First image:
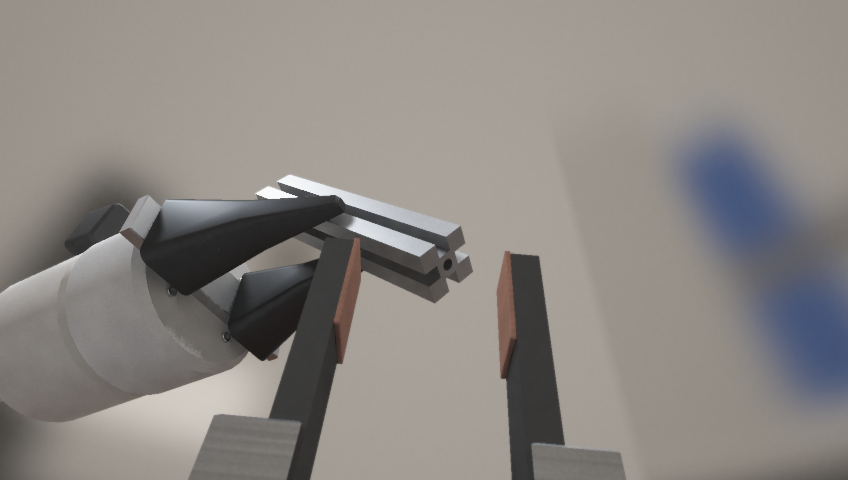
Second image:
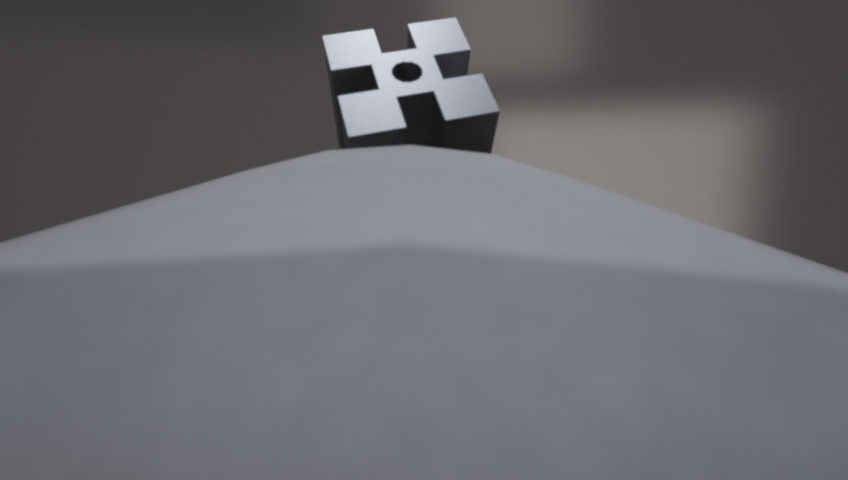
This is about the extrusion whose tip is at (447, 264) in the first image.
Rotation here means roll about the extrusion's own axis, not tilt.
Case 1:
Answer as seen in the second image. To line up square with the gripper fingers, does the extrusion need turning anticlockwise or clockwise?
Clockwise

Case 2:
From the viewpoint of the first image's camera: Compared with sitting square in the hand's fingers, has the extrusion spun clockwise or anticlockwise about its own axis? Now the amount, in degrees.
Clockwise, 15°

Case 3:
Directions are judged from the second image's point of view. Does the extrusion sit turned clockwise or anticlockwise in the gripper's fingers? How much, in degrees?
Anticlockwise, 15°

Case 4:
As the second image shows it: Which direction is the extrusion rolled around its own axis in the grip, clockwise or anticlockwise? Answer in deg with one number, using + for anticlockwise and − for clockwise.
15
